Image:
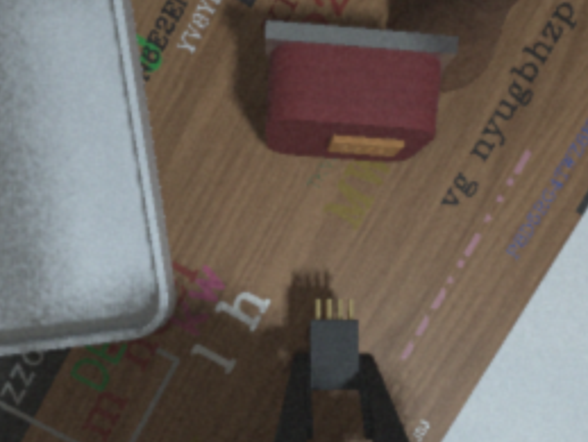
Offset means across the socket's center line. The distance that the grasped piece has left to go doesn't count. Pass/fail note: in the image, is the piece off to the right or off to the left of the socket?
Off to the left

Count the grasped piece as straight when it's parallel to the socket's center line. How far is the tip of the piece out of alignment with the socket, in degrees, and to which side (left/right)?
4.2 degrees, left

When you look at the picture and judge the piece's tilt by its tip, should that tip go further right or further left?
The tip should go further right.
